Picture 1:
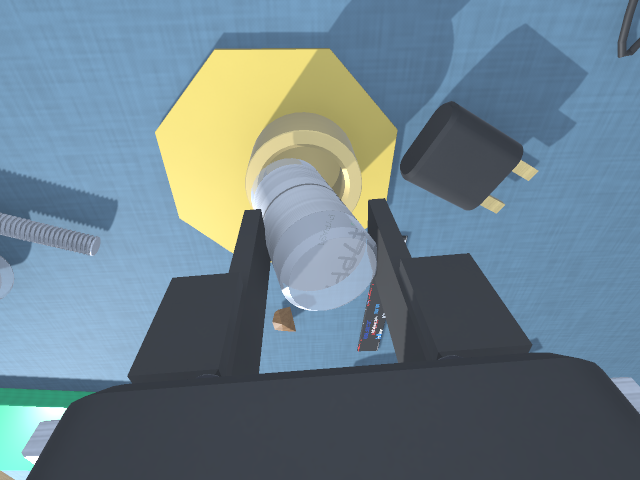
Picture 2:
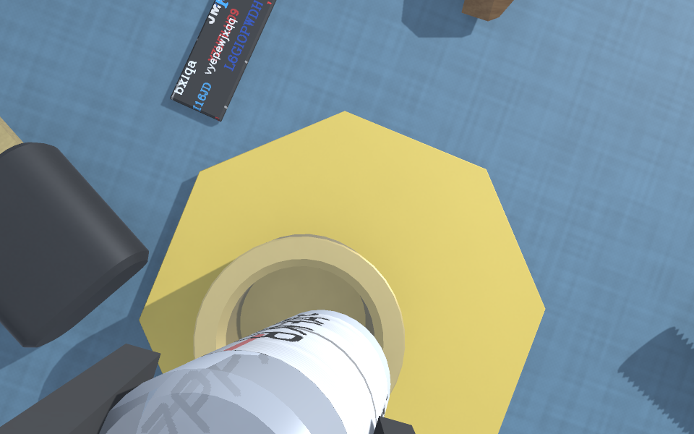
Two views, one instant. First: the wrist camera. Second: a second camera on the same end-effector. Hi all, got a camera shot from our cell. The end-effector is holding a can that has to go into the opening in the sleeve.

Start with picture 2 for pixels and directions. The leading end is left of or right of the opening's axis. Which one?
right

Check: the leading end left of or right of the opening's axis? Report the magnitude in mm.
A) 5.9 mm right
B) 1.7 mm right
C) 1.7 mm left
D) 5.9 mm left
A

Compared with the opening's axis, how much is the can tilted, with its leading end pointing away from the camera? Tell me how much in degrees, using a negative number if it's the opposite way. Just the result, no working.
4

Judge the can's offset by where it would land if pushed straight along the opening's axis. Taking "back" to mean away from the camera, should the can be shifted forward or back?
forward
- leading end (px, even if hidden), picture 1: (286, 192)
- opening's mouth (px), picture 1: (303, 188)
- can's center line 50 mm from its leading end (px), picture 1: (325, 261)
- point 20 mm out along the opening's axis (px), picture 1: (304, 212)
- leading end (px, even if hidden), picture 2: (323, 377)
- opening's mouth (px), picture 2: (300, 342)
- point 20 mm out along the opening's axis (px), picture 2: (297, 369)
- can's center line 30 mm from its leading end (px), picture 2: (279, 426)
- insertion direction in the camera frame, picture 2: [-0.06, 0.01, 1.00]
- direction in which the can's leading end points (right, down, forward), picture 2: [0.20, 0.08, 0.98]
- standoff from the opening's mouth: 8.7 mm
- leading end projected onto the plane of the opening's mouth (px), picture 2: (323, 364)
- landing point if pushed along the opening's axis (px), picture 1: (287, 182)

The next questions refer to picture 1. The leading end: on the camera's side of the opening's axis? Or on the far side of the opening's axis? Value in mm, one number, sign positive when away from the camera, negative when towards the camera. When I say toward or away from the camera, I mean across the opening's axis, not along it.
-2.9

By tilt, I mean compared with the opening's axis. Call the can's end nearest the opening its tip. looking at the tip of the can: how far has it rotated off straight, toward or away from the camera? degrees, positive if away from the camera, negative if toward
+2°
